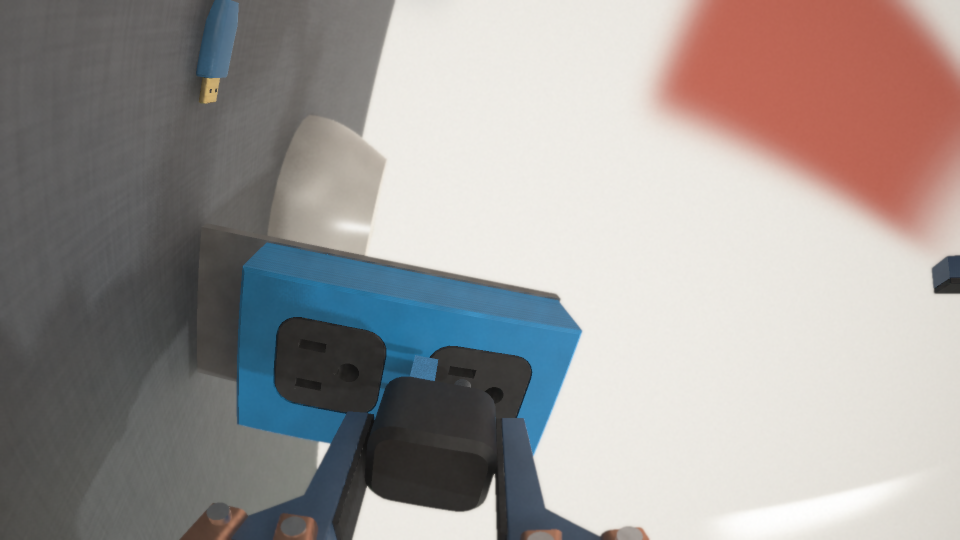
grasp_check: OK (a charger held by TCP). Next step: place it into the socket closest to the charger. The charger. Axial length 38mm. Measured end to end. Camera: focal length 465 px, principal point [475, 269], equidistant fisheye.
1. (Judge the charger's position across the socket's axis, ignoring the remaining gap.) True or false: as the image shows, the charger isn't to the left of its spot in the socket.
False
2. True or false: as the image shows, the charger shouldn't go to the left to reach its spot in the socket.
True
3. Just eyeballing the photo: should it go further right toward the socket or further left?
It should go further right.
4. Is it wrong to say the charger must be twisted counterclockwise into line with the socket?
Yes
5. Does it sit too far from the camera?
No.
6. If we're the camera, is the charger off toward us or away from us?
toward us
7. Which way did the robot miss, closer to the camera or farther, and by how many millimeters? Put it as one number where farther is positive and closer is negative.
-8.0 mm
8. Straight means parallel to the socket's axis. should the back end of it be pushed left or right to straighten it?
right
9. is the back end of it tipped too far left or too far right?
left
